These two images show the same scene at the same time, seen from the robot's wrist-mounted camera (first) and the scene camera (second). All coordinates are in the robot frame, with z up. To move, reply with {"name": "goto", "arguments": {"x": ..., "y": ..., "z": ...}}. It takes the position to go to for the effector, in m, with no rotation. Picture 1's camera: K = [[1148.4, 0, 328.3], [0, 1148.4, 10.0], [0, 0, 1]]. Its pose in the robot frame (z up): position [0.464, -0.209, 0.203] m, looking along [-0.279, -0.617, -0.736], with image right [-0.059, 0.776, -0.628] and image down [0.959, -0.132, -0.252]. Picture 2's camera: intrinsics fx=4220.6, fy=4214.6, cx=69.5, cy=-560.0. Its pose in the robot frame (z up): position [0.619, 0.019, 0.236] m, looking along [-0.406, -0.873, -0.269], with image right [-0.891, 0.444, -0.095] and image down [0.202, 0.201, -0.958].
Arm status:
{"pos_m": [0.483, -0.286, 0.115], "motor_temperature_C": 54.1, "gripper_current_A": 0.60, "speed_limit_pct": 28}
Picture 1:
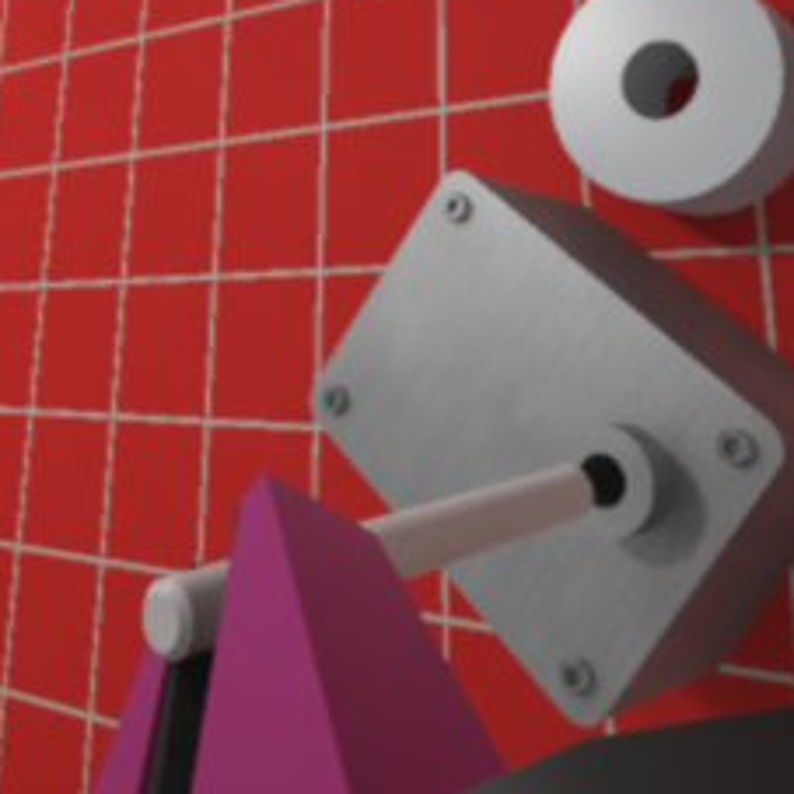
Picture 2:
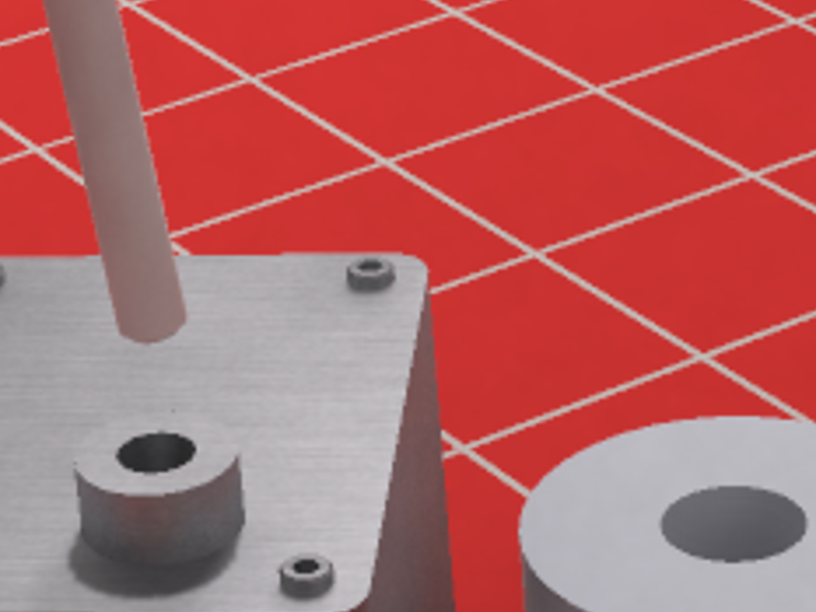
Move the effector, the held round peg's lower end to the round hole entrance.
{"name": "goto", "arguments": {"x": 0.483, "y": -0.289, "z": 0.102}}
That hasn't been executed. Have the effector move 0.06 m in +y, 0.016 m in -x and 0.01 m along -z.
{"name": "goto", "arguments": {"x": 0.467, "y": -0.226, "z": 0.105}}
